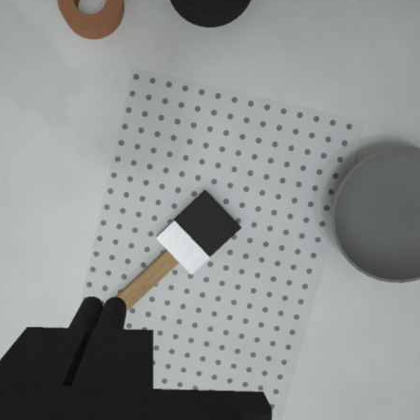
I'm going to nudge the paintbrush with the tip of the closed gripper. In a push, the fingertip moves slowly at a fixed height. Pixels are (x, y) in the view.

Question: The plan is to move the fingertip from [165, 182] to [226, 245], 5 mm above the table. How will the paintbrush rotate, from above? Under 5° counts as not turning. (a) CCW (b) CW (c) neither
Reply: b
